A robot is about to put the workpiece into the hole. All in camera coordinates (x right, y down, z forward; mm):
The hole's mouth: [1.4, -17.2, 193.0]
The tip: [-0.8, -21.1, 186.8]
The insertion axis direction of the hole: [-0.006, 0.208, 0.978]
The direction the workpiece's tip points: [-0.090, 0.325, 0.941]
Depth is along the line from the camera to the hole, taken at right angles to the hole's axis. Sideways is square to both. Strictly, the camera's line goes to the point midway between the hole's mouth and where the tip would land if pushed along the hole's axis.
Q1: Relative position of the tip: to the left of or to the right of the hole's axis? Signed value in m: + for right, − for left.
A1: -0.002
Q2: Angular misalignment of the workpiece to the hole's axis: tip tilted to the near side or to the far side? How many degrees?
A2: 7.1° to the near side
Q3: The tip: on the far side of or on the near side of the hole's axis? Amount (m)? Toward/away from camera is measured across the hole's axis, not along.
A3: 0.002 m to the far side
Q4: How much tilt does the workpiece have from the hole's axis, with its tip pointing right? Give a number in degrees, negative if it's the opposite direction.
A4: -4.7
